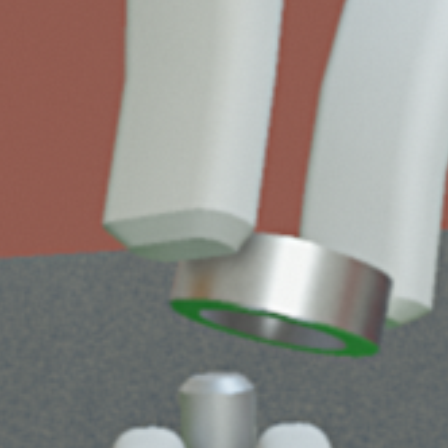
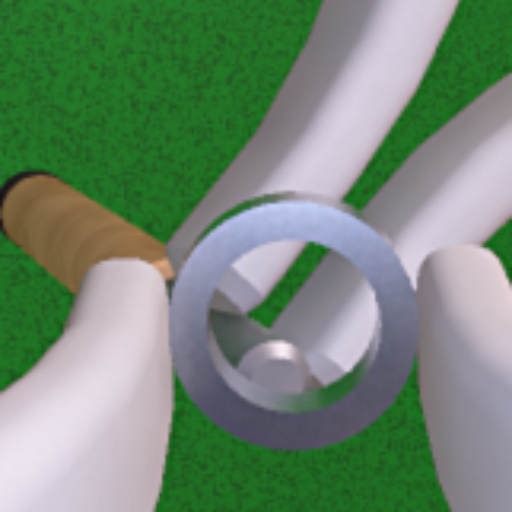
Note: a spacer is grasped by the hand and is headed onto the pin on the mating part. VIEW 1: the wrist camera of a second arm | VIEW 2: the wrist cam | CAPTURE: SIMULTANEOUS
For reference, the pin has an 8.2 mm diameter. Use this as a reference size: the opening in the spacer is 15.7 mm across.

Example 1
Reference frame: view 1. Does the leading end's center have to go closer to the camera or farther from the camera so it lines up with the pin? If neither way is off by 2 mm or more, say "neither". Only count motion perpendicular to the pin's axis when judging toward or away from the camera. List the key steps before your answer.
View 1: leading end at [272, 330], pin at [216, 376]
View 2: leading end at [293, 310], pin at [276, 385]
Let g be the gap along the axis, d the offset away from view 1's camera, and s the offset to the right in view 1
s ≈ 6.3 mm
In view 1 it looks 4.6 mm out along the axis: 0.99 g + 0.12 d = 4.6
In view 2 it looks -6.6 mm across the axis (down is positive): 0.99 d - 0.11 s = -6.6
Solving: g = 5.4 mm, d = -6.0 mm
Answer: farther
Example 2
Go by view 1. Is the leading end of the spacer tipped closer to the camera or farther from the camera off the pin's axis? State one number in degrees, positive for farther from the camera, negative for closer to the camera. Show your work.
If it were straight, the spacer would be seen about 85° from end-on
It's seen about 98° from end-on
Its back end leans 98 - 85 = 13° farther from the camera, so its leading end points closer to the camera
Answer: -13
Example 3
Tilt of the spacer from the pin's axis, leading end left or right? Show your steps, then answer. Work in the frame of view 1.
Leading end at [272, 330]
10 mm back along its center line: [293, 238]
If it were straight, that would be at [269, 234]
The difference has a component of 25.2 px right
At about 9.55 px/mm, that's 25.2 / 9.55 = 2.6 mm
Its back end leans asin(2.6 / 10) = 15° that way, so its leading end points left
Answer: left
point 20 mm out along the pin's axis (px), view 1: [208, 193]
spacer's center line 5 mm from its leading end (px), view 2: [293, 321]
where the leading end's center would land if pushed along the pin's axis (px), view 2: [273, 298]
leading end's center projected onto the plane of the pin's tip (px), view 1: [274, 380]
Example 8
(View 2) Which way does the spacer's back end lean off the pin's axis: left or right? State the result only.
left
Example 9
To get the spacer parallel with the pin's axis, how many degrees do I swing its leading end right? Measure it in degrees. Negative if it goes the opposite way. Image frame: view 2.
-20
